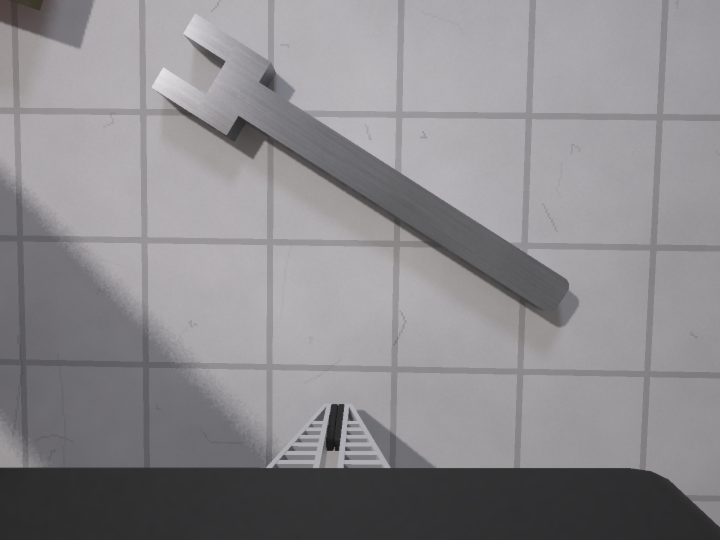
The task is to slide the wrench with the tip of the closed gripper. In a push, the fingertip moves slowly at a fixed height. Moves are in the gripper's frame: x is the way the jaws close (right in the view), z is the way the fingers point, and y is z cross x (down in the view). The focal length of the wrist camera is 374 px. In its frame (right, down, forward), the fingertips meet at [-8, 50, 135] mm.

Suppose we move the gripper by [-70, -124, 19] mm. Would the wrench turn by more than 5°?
No
